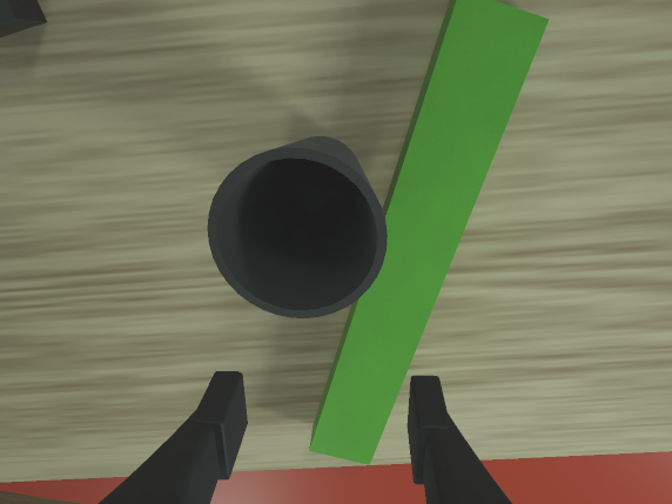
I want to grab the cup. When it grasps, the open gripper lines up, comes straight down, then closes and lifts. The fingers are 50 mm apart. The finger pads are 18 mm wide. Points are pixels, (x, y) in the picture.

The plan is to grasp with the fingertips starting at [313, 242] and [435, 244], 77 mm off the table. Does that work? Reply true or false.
true
